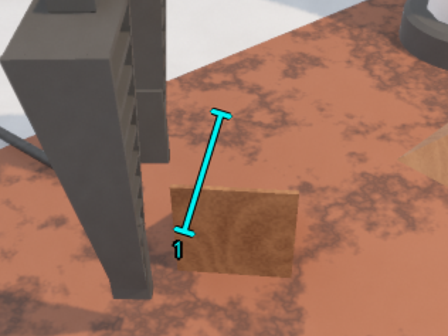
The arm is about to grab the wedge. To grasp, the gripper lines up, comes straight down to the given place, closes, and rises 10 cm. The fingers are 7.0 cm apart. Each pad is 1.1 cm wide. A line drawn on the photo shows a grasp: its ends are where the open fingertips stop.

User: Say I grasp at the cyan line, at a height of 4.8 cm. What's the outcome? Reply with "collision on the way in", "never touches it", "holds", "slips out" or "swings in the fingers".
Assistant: never touches it
